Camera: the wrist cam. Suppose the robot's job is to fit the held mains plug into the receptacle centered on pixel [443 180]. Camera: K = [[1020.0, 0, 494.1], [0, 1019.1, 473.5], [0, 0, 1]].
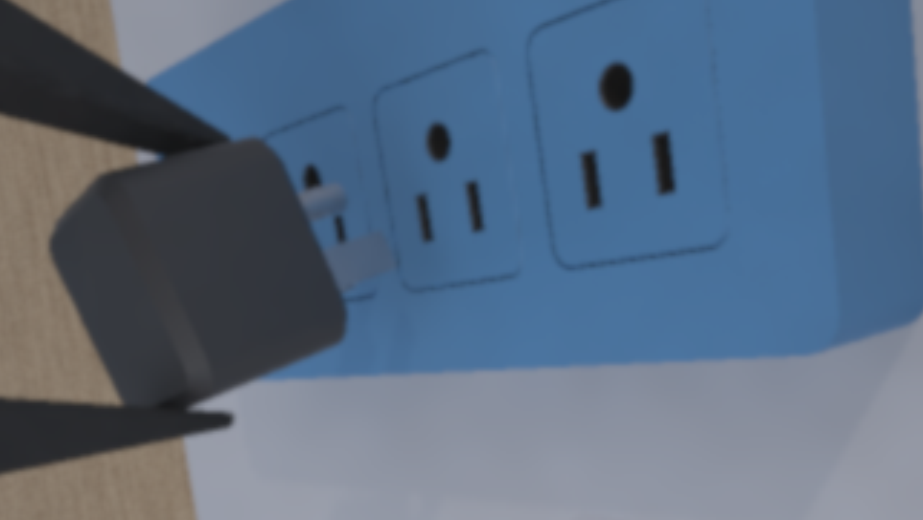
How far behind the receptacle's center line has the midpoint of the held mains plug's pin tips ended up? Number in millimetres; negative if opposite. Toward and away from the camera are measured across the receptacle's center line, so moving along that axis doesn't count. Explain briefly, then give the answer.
Tip at (354, 231), receptacle at (443, 180)
Gap along the axis ≈ 10.3 mm
Pushed straight in, it lands at (403, 225)
Its miss has a component of 44.2 px away from the viewer
Scale that way ≈ 3.83 px/mm
Offset = 44.2 / 3.83 = 11.5 mm
So: 11.5
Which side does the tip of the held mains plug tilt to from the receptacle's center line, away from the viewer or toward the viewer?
away
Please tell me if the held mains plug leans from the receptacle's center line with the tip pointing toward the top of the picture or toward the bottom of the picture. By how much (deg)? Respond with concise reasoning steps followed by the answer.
Tip at (354, 231)
30 mm back along its center line: (198, 283)
If it were straight, that would be at (186, 248)
The difference has a component of 36.4 px toward the bottom of the picture
At about 7.06 px/mm, that's 36.4 / 7.06 = 5.2 mm
Its back end leans asin(5.2 / 30) = 10° that way, so its tip points toward the top of the picture
So: up, 10°
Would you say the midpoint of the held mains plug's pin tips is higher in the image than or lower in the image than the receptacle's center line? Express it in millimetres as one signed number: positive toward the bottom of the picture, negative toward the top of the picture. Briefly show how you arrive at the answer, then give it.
Tip at (354, 231), receptacle at (443, 180)
Gap along the axis ≈ 10.3 mm
Pushed straight in, it lands at (403, 225)
Its miss has a component of 42.2 px toward the bottom of the picture
Scale that way ≈ 6.25 px/mm
Offset = 42.2 / 6.25 = 6.8 mm
So: 6.8
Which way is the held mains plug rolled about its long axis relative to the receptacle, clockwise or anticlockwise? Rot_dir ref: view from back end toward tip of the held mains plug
anticlockwise
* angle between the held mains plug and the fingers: 26°
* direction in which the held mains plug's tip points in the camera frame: [0.68, -0.40, 0.62]
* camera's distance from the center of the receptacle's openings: 17.1 cm
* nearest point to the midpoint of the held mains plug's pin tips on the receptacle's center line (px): (393, 183)
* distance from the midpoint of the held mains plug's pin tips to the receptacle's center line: 13.4 mm
